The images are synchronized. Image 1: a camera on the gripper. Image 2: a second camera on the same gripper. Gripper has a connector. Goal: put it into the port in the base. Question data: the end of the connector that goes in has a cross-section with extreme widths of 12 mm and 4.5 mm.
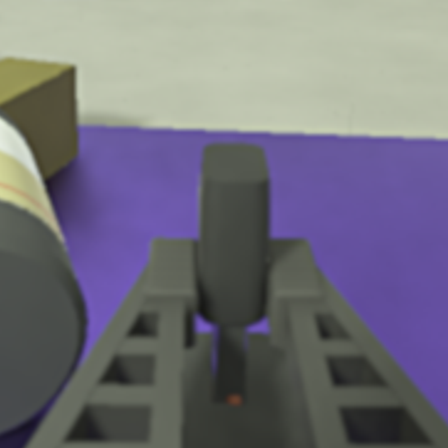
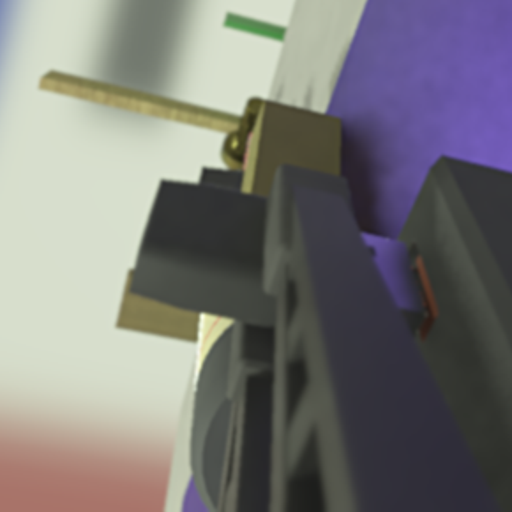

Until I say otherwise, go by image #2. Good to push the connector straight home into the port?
Yes. It's lined up and straight, so push it straight in.
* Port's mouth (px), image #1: (228, 375)
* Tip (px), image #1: (227, 369)
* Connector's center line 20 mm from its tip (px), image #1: (231, 247)
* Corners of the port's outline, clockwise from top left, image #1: (210, 349), (243, 349), (248, 404), (211, 403)
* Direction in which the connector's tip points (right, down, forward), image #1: [-0.02, 0.94, 0.34]
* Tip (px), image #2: (409, 288)
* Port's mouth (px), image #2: (418, 288)
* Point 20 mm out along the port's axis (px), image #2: (261, 254)
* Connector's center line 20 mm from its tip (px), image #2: (252, 254)
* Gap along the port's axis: 1.0 mm
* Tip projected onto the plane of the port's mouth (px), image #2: (417, 290)
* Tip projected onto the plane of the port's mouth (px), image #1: (226, 375)
